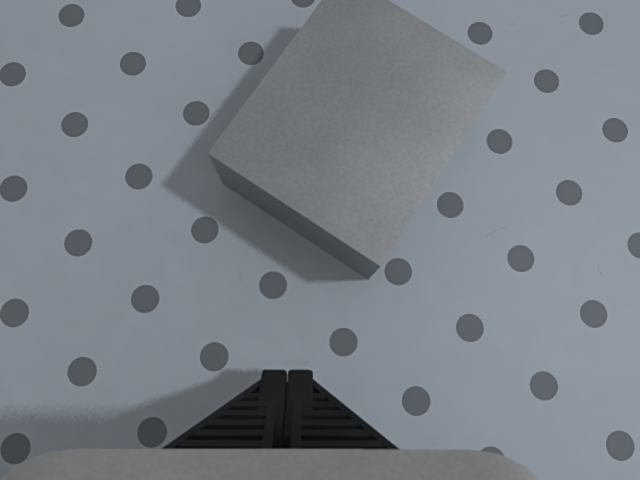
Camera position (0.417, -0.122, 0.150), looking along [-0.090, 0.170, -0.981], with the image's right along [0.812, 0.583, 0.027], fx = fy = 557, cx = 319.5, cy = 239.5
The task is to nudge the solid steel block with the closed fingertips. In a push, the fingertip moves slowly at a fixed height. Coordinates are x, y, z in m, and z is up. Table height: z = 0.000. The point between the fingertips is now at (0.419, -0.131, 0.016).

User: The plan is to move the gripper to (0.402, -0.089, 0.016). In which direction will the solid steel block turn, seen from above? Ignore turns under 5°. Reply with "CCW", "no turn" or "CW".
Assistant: no turn
